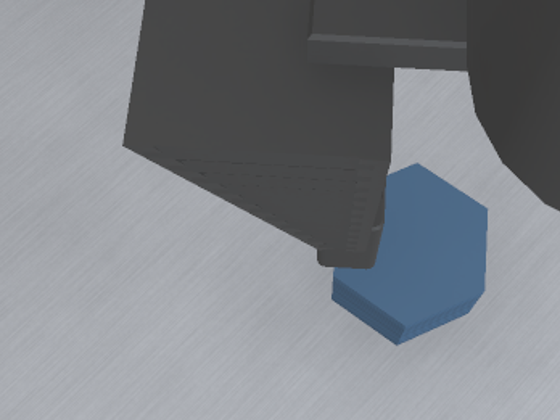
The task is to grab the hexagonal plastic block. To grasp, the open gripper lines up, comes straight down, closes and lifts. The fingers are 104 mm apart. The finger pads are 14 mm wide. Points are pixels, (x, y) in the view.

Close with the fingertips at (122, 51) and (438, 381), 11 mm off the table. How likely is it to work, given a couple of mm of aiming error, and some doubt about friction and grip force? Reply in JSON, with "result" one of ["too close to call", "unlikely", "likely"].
{"result": "too close to call"}
